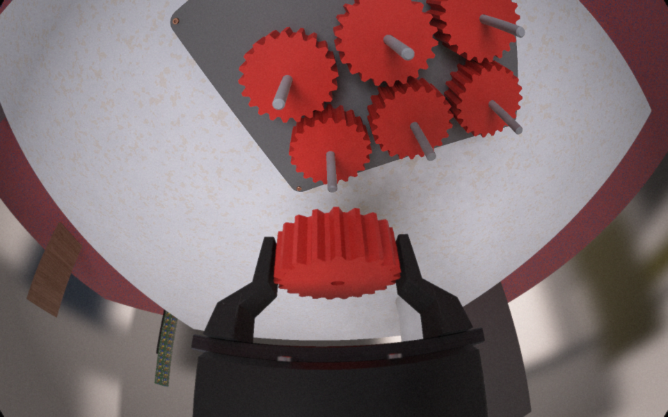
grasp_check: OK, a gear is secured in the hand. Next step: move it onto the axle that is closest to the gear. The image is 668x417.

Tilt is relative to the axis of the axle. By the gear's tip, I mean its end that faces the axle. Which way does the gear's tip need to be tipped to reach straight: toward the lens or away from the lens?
Away from the lens, by 4°.
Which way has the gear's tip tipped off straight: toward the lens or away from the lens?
Toward the lens, by 4°.
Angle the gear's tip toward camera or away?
away
